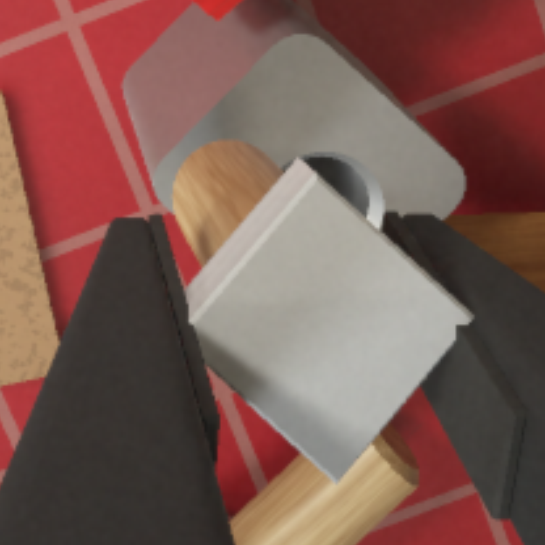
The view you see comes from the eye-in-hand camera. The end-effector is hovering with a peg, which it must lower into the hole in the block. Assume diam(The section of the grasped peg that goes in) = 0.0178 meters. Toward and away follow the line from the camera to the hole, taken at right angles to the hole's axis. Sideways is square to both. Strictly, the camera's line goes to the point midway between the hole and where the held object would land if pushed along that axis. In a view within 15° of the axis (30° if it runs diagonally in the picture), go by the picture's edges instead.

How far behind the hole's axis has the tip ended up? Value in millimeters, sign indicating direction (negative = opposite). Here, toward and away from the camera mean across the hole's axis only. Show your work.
Tip at (225, 193), hole at (320, 211)
Gap along the axis ≈ 8.8 mm
Pushed straight in, it lands at (213, 165)
Its miss has a component of 89.5 px toward the viewer
Scale that way ≈ 5.45 px/mm
Offset = 89.5 / 5.45 = 16.4 mm
Answer: -16.4
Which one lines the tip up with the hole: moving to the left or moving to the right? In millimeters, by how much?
right, 12.3 mm
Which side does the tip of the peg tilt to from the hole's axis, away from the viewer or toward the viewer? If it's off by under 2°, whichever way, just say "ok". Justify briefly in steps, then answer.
If it were straight, the peg would be seen about 32° from end-on
It's seen about 21° from end-on
Its tail end leans 32 - 21 = 11° toward the viewer, so its tip points away from the viewer
Answer: away
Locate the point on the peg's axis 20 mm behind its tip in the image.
(258, 237)
